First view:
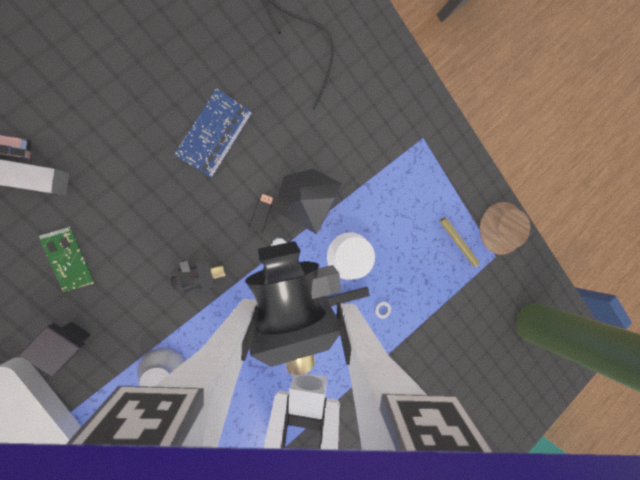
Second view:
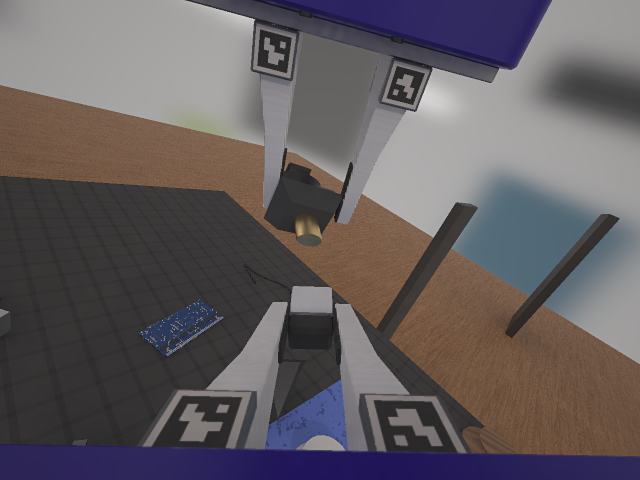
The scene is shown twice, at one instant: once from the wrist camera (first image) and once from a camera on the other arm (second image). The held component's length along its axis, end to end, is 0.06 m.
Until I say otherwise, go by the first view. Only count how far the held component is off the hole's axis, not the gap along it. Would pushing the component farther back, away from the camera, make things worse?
No
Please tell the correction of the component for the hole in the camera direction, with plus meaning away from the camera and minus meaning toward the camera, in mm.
+17 mm
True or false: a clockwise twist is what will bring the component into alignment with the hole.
True
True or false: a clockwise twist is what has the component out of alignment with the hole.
False
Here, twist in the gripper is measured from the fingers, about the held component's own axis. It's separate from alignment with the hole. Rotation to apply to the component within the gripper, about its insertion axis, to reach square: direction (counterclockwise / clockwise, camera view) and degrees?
clockwise, 13°
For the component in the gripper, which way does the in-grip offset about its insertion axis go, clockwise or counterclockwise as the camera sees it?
counterclockwise
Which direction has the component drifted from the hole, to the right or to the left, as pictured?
It has drifted to the left.
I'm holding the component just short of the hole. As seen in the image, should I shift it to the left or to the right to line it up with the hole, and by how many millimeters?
To the right, 5 mm
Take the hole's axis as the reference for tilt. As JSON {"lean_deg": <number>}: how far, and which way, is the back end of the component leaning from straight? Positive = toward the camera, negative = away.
{"lean_deg": 9}
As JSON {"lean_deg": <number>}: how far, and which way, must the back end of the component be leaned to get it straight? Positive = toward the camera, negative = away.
{"lean_deg": -9}
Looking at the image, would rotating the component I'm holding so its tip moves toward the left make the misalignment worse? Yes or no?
No
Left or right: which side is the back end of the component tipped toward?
Left
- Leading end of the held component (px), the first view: (300, 366)
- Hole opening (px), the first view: (308, 382)
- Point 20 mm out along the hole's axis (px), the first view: (311, 350)
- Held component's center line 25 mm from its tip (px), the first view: (292, 323)
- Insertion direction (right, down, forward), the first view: [-0.07, 0.97, 0.22]
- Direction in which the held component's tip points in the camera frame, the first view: [0.12, 0.92, 0.36]
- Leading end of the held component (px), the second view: (309, 240)
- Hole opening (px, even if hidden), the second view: (311, 297)
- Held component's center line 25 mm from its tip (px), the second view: (303, 208)
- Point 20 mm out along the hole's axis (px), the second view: (312, 269)
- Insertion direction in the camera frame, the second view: [0.00, 0.58, -0.81]
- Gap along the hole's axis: 22 mm
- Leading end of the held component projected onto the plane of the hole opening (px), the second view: (307, 269)
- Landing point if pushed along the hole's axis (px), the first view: (298, 406)
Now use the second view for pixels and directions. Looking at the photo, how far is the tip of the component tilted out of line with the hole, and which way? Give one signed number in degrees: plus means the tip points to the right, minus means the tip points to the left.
10°
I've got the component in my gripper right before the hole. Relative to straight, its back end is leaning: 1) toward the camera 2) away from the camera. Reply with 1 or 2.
1
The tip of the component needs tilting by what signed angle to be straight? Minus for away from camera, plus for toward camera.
+10°
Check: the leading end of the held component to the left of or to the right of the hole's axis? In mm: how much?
2 mm left
